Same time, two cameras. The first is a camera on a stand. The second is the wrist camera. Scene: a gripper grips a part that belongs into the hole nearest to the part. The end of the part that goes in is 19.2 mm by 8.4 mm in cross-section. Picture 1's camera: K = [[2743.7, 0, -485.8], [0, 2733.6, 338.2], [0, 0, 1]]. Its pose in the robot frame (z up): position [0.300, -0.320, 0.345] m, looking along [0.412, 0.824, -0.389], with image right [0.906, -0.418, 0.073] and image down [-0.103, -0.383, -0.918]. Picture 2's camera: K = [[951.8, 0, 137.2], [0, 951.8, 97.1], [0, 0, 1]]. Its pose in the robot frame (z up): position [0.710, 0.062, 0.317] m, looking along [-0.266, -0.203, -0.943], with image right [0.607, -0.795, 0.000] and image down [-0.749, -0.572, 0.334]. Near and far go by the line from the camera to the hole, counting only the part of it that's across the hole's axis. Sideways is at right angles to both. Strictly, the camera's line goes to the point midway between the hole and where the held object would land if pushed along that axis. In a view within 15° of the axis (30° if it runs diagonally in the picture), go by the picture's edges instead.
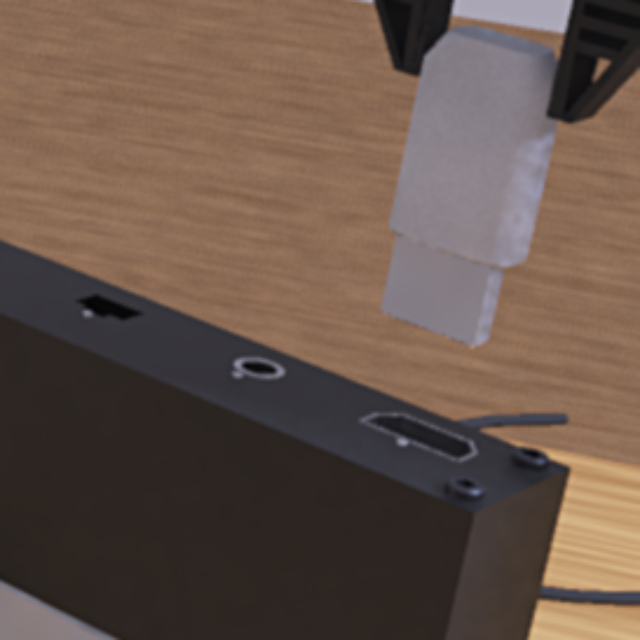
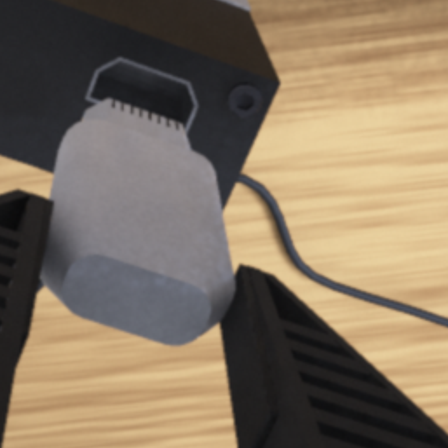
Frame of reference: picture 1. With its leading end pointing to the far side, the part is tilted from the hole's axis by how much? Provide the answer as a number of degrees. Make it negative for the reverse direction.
0
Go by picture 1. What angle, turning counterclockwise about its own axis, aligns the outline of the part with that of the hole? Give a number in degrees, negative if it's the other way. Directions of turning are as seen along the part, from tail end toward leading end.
0
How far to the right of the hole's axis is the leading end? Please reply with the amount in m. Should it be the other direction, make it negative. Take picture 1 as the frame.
-0.002
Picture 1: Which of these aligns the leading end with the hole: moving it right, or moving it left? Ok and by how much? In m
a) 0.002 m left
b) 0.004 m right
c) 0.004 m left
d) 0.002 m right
d
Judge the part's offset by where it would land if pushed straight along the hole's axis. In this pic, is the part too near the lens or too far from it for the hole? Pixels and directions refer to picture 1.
Too far
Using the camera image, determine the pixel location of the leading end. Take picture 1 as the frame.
[438, 325]
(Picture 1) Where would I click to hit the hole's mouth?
[423, 434]
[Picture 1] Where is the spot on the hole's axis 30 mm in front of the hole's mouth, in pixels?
[456, 286]
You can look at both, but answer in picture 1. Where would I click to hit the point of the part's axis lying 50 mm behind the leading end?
[496, 65]
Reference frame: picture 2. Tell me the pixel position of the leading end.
[136, 131]
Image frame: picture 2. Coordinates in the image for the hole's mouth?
[145, 93]
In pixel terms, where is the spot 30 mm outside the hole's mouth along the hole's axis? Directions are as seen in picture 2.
[146, 153]
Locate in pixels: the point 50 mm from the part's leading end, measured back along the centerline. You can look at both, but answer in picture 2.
[136, 280]
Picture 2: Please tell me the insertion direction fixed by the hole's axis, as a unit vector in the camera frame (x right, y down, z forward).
[0.00, -0.33, 0.94]
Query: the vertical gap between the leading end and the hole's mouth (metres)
0.022 m
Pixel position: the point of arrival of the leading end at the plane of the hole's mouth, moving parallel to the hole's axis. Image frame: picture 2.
[136, 91]
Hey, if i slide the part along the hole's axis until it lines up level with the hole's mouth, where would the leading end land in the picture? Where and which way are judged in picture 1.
[414, 431]
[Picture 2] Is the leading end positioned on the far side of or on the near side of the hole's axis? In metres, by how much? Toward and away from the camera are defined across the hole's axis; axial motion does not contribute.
Near side, 0.001 m
